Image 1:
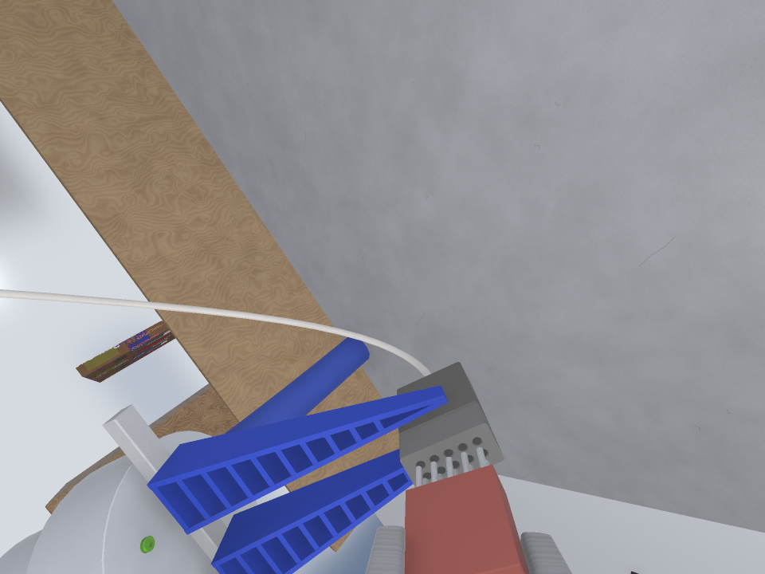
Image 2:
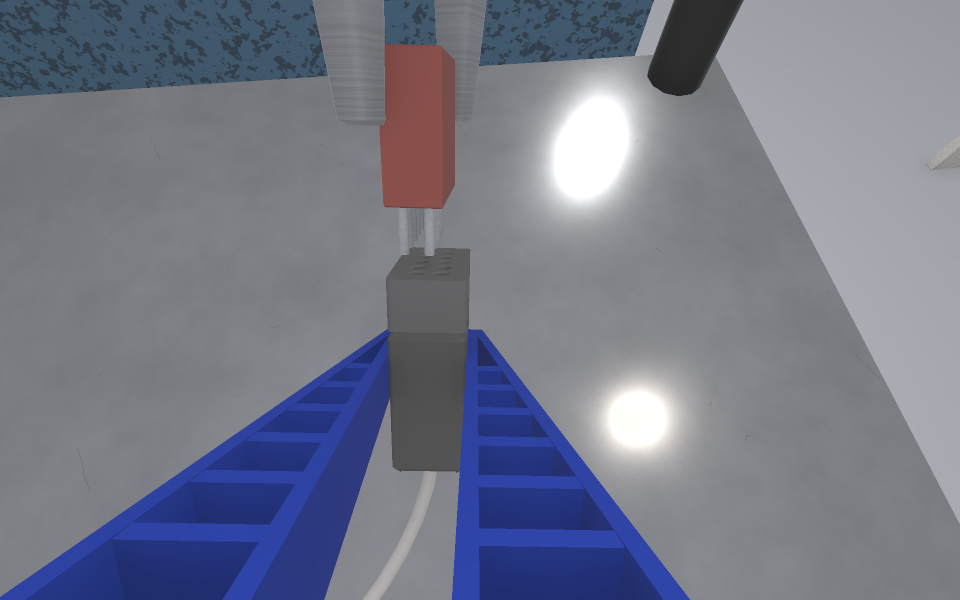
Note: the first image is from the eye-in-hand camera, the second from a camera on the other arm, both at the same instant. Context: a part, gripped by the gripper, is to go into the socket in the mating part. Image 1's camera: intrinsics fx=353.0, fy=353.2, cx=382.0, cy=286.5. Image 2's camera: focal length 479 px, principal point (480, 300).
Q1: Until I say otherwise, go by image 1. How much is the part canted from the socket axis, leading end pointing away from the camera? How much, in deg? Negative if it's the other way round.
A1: -0.9
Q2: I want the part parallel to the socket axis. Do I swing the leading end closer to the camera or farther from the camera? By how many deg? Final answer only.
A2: farther, 0.9°
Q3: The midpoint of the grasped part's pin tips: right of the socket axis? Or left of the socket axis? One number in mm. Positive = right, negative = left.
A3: 0
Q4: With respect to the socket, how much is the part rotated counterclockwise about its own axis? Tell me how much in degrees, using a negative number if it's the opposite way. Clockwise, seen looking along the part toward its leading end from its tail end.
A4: -2.3
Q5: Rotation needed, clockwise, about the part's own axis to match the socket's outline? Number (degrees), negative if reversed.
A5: -2.3
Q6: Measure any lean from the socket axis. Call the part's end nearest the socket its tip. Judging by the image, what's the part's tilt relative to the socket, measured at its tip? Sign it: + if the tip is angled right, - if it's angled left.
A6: 4.4°
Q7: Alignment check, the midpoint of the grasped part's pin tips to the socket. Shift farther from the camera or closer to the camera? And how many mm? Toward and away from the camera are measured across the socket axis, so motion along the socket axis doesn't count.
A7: farther, 2 mm
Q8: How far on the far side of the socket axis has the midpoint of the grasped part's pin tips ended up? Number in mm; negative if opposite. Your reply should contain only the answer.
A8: -2
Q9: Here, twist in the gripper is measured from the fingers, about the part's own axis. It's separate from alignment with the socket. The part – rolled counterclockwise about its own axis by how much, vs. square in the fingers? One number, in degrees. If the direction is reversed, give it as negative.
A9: 22.6
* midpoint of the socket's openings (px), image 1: (451, 459)
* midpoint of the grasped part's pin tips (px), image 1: (451, 465)
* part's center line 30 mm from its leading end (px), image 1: (464, 563)
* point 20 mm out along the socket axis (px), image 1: (464, 512)
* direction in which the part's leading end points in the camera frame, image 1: [0.09, -0.28, 0.96]
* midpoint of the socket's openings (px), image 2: (433, 261)
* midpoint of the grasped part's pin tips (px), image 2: (424, 240)
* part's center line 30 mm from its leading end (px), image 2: (421, 92)
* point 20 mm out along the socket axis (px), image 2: (433, 169)
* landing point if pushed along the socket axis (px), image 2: (424, 261)
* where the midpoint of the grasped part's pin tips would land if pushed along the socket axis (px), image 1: (449, 454)
